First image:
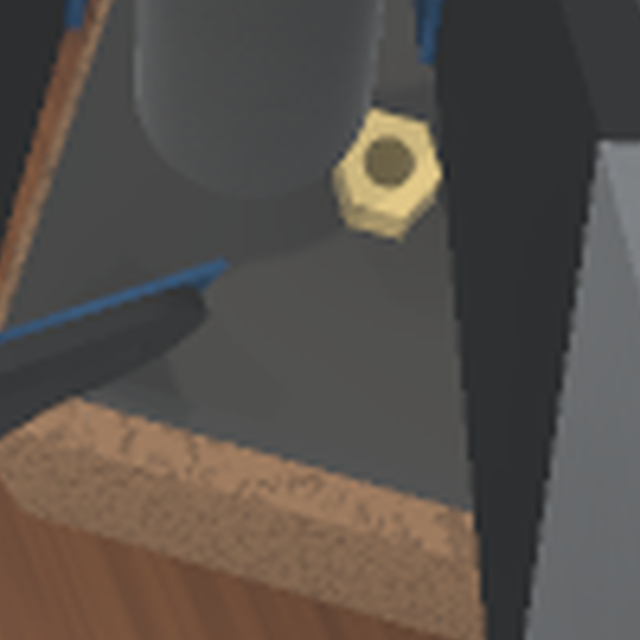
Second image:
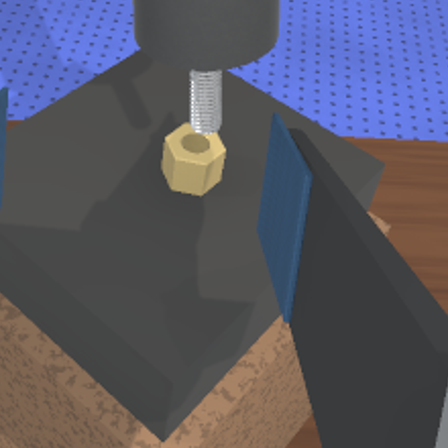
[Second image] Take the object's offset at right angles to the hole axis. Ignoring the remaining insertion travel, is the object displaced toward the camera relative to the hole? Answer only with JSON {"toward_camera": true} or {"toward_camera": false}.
{"toward_camera": true}
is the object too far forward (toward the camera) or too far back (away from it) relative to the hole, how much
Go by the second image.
too far forward, 21.1 mm
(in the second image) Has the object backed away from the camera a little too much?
No
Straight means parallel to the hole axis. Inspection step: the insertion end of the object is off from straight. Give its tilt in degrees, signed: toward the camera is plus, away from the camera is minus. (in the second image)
3°
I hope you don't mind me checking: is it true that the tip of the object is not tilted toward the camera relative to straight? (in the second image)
No
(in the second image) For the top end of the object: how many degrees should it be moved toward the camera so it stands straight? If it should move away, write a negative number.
+3°
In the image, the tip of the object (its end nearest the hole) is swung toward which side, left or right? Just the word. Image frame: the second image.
right
